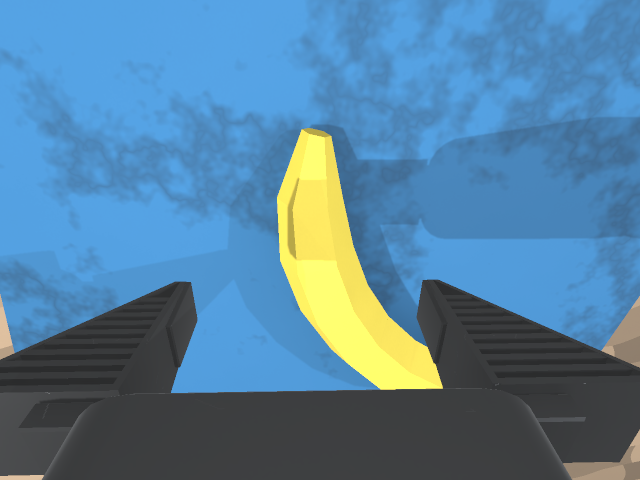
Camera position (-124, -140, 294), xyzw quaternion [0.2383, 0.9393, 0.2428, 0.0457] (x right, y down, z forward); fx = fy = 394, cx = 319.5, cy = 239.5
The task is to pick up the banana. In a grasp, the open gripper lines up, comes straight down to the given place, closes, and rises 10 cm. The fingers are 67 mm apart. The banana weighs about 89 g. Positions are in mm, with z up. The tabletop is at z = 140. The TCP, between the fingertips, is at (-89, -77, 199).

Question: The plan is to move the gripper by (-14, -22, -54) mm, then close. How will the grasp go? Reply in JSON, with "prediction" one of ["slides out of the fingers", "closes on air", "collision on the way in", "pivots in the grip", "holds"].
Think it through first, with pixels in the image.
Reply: Open fingertips: (223, 160) and (396, 161)
Their height above the table: 5 mm
Way in: clear.
The fingers overlap it by 14 mm from their tips.
Width at the pads: 21 mm
Once gripped, the pads press on it about 15° from head-on.
Weight: about 89 g
Center of mass: (375, 321), 79 mm horizontally from the middle of where it's gripped
The pads can hold that.
Answer: {"prediction": "holds"}

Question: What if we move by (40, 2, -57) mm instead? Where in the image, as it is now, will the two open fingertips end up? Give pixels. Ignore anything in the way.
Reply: (155, 261) and (306, 260)

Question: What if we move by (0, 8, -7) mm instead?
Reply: (215, 304) and (422, 302)

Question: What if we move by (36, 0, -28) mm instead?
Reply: (135, 292) and (313, 291)

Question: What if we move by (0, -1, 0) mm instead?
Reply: (191, 297) and (417, 295)
